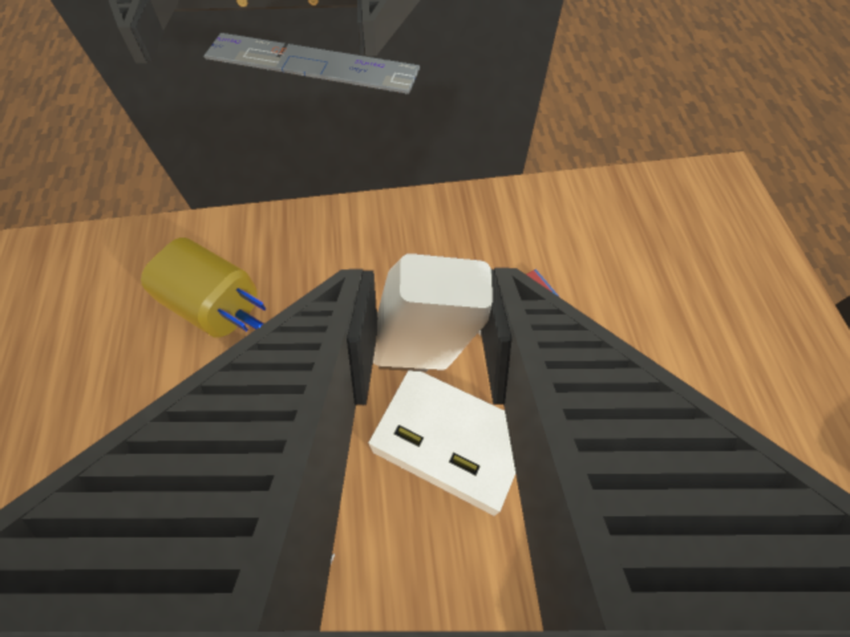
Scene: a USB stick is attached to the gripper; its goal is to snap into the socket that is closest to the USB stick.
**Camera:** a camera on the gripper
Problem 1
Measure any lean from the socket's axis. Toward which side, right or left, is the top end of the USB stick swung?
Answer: right
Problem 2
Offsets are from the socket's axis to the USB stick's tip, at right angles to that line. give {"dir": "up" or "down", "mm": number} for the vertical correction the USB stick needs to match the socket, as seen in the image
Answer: {"dir": "up", "mm": 3.0}
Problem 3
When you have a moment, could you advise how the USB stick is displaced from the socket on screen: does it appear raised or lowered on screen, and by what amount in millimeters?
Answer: Lowered, 3.0 mm
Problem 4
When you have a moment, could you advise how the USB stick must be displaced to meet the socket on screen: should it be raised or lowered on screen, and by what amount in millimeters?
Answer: Raised, 3.0 mm
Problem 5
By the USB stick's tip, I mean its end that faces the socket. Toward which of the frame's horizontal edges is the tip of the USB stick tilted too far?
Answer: Toward the top edge
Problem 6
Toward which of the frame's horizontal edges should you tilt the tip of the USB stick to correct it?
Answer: Toward the bottom edge
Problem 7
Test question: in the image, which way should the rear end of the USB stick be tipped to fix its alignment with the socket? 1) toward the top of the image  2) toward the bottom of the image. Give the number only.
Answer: 1
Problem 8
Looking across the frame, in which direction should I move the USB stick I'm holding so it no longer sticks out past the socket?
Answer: To the left.
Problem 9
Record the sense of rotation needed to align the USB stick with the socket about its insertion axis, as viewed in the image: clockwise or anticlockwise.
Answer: clockwise
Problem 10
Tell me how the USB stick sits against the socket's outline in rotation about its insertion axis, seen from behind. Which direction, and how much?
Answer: Counterclockwise, 27 degrees
